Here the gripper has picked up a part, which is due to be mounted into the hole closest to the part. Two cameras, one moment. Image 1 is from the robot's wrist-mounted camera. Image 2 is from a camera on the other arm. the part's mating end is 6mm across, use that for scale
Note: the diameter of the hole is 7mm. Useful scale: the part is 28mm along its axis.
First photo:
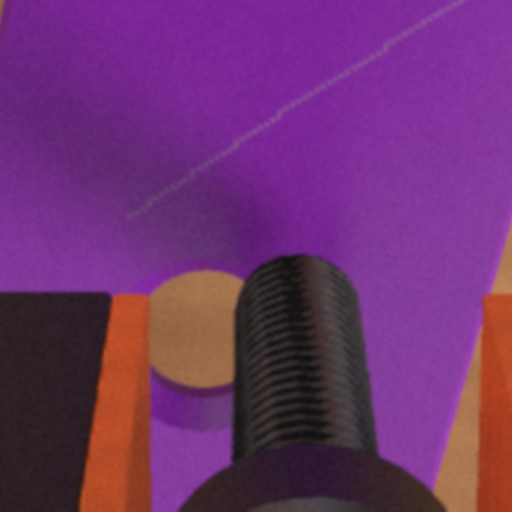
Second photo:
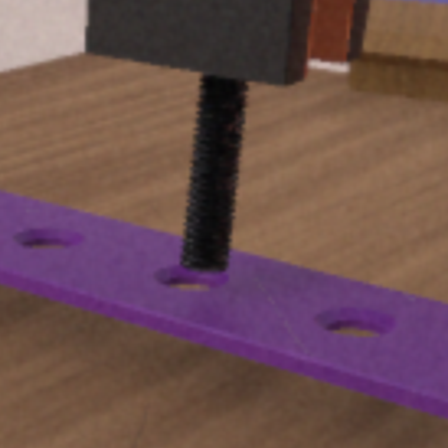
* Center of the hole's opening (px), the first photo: (205, 345)
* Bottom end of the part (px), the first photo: (297, 309)
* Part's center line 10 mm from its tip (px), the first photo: (302, 407)
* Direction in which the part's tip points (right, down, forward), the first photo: [0.00, -0.24, 0.97]
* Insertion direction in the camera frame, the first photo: [-0.04, -0.29, 0.96]
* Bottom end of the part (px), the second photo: (204, 266)
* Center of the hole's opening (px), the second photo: (191, 276)
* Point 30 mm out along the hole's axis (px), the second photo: (199, 32)
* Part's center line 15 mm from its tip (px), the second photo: (217, 143)
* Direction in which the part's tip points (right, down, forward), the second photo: [-0.07, 0.94, 0.34]
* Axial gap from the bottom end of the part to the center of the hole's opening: 3.2 mm
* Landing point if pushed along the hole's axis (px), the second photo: (203, 291)
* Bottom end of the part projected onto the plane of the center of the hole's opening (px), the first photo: (293, 278)

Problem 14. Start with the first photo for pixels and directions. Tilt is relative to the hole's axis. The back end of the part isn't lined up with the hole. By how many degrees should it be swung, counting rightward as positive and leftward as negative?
+2°

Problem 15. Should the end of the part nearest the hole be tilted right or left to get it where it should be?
left

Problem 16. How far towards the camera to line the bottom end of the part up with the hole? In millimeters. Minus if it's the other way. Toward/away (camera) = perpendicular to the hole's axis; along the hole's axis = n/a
-3.2

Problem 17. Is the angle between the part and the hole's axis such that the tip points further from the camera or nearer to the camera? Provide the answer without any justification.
Further

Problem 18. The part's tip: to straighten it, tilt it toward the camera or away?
Toward, by 3°.

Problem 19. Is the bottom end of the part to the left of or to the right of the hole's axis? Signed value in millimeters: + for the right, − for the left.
4.5
